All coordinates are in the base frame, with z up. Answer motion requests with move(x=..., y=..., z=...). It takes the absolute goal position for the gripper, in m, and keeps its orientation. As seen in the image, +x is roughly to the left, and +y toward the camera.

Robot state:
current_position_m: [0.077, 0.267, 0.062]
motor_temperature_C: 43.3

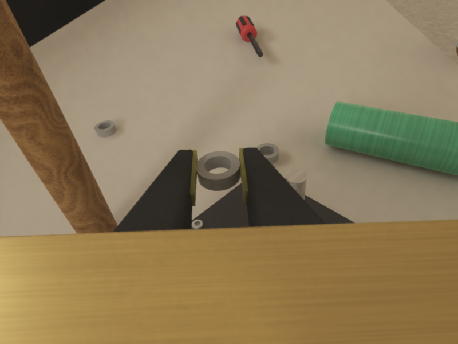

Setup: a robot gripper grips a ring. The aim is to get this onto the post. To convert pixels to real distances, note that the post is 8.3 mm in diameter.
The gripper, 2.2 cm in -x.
move(x=0.055, y=0.267, z=0.062)

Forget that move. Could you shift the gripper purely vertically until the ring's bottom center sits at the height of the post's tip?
move(x=0.077, y=0.267, z=0.058)
